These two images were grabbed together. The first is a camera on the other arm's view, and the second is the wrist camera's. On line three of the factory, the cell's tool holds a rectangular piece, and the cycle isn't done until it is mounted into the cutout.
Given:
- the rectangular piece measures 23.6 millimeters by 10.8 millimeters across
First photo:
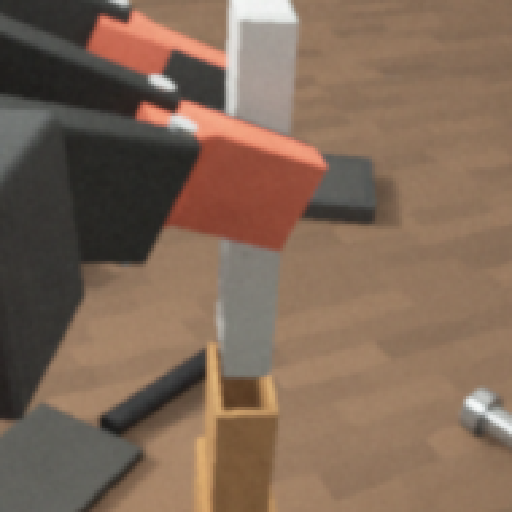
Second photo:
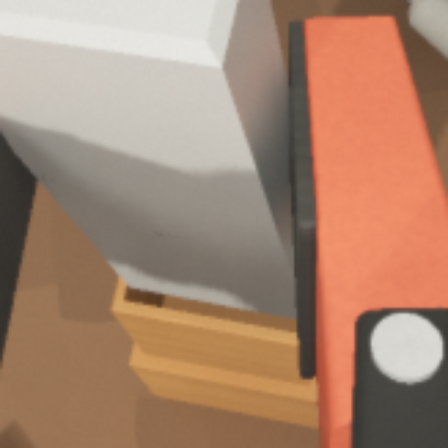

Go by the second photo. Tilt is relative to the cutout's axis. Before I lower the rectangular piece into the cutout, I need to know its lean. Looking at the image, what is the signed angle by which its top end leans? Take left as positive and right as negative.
3°

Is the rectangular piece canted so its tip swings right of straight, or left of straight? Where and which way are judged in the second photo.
Right

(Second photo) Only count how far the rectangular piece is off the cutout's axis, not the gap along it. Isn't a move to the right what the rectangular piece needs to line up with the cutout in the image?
No

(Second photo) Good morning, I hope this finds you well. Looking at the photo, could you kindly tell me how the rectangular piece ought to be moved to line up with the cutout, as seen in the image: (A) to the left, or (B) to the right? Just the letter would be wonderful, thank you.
A

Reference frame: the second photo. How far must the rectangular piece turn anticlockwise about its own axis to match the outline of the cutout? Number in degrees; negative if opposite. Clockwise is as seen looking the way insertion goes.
1

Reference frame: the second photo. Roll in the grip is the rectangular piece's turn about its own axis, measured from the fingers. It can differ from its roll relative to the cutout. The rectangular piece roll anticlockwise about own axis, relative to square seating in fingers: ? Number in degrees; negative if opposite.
-13

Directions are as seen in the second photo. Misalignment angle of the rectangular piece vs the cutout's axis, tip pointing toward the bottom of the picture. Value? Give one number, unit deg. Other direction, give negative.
1

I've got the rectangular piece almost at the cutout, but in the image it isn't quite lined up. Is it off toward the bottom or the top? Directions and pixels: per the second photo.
bottom

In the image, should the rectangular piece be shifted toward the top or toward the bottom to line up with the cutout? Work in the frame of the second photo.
Toward the top
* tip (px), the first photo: [242, 350]
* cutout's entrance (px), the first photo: [242, 376]
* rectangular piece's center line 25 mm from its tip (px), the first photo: [248, 256]
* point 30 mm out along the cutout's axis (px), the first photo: [249, 272]
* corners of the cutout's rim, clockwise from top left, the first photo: [214, 346], [260, 345], [271, 409], [221, 410]
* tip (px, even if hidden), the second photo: [227, 263]
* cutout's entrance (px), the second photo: [217, 273]
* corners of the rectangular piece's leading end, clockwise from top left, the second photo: [158, 217], [312, 245], [300, 312], [142, 281]
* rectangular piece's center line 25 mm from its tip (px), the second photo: [198, 206]
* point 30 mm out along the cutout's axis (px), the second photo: [196, 211]
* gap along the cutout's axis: 9.7 mm
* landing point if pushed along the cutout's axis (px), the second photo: [232, 281]
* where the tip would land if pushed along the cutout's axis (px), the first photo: [240, 382]

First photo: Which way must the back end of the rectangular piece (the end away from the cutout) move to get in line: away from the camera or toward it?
Toward it

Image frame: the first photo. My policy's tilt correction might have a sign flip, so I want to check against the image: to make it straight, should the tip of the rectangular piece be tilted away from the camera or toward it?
The tip should be tilted away from the camera.
